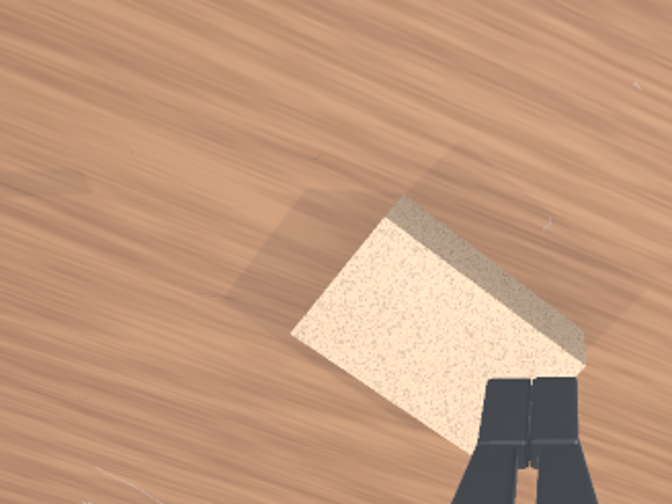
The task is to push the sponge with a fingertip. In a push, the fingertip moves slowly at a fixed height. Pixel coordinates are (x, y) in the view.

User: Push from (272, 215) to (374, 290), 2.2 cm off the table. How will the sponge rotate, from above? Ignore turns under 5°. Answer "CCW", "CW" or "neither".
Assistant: neither
